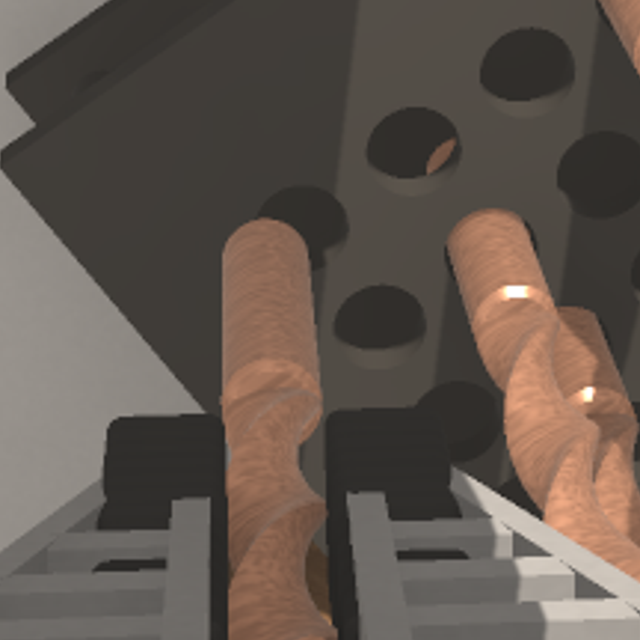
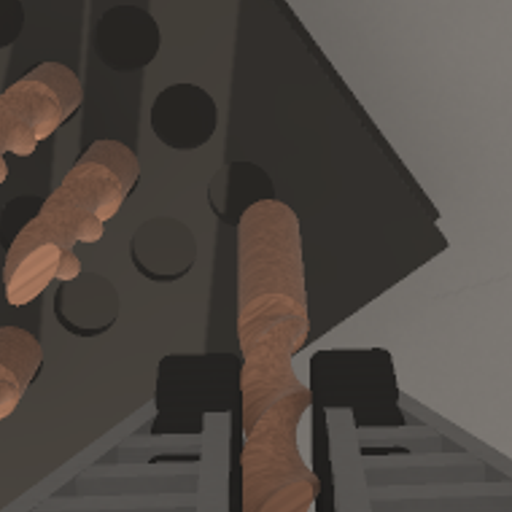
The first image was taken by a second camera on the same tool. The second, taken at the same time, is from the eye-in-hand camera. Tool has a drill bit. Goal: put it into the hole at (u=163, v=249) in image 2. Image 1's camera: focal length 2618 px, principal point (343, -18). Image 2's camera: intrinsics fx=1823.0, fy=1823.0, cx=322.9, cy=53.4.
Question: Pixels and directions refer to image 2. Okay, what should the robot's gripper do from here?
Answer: Swing the drill bit's rear end 2.8° to the left and 6.5° toward the top of the picture, pivoting on its leading end. Shift the drill bit 11.7 mm to the left and 4.3 mm toward the bottom of the picture. Then guide it straight in.

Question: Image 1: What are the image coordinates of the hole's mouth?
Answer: (413, 151)

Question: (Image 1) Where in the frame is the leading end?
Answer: (265, 257)

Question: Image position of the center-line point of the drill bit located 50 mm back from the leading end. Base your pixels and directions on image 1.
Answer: (278, 564)

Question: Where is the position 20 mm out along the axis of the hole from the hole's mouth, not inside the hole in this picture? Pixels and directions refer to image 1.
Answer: (448, 268)

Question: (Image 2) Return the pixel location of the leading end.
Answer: (268, 226)

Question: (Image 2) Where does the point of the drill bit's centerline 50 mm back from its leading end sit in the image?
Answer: (278, 433)

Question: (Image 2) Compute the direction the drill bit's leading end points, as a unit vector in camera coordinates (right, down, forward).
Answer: [-0.04, -0.22, 0.97]

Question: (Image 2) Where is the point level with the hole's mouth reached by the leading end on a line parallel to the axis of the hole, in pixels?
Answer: (271, 210)

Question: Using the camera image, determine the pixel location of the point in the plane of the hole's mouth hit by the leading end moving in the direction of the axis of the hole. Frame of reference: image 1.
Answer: (257, 208)
